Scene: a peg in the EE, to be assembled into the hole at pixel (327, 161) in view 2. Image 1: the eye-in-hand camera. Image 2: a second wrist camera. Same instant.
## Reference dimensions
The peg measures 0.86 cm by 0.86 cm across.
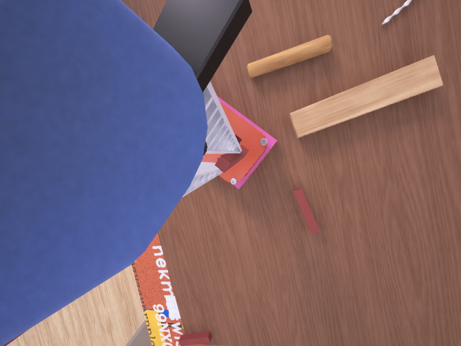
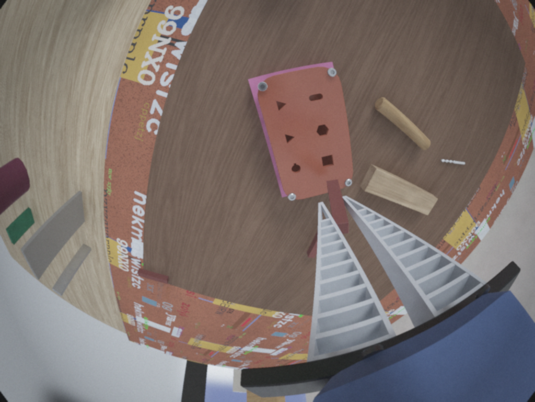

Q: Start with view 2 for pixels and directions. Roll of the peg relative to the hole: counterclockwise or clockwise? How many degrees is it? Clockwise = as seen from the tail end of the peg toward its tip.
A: 0°

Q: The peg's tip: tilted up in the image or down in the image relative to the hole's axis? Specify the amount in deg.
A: 4° up

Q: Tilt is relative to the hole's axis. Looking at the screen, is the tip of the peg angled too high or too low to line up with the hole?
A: Too high

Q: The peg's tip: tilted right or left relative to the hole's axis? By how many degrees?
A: 11° right

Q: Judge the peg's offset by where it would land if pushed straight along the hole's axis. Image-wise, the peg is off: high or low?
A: Low

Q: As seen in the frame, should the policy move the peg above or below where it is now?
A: Above

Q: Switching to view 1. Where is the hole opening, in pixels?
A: x=235, y=140

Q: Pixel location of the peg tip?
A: x=242, y=151

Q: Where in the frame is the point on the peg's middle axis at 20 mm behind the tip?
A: x=235, y=155

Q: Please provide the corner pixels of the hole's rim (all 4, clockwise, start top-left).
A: x=235, y=134, x=242, y=139, x=236, y=147, x=229, y=141

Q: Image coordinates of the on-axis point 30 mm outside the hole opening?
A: x=227, y=139

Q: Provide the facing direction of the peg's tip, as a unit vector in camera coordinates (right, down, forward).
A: [0.35, -0.30, 0.89]

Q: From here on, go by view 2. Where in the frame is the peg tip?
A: x=332, y=184

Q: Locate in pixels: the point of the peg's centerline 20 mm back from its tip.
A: x=335, y=199

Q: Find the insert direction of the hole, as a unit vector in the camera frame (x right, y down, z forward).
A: [-0.04, -0.51, 0.86]

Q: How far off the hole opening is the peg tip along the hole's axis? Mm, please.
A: 13.4 mm

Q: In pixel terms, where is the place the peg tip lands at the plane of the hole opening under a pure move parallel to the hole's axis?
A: x=327, y=177

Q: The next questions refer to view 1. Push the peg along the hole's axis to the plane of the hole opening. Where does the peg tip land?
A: x=245, y=150

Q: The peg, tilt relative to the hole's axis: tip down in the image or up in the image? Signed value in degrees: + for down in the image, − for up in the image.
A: -10

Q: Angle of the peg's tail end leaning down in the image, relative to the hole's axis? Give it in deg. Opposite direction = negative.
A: +10
